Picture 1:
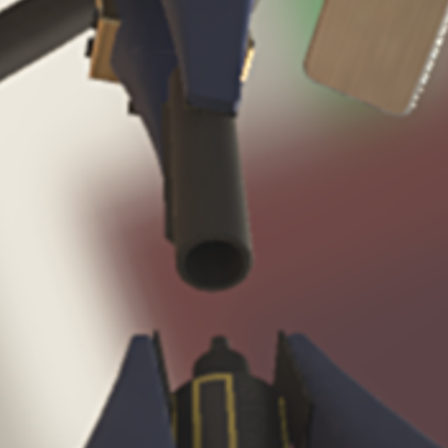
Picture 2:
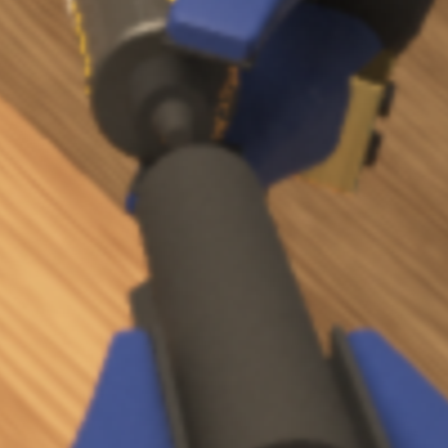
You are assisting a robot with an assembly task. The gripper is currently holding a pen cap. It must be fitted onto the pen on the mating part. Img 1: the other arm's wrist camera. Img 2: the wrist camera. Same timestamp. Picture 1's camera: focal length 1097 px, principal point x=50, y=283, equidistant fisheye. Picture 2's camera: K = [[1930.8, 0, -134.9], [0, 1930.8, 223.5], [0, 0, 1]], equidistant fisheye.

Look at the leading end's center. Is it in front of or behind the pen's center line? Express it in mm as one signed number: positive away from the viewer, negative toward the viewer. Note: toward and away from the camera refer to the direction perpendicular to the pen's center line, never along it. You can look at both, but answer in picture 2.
0
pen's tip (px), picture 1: x=219, y=341
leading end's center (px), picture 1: x=214, y=263
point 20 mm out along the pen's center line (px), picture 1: x=213, y=255
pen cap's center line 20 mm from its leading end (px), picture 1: x=208, y=189
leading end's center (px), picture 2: x=198, y=204
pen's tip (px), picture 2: x=178, y=139
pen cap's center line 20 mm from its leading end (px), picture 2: x=225, y=293
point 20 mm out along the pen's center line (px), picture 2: x=201, y=213
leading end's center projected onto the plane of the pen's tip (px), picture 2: x=178, y=139
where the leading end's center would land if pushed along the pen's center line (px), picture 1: x=219, y=341
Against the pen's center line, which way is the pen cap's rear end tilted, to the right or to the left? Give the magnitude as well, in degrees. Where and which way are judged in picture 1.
0.0°
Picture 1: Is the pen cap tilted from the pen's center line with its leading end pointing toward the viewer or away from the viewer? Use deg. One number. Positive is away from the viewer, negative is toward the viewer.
0.0
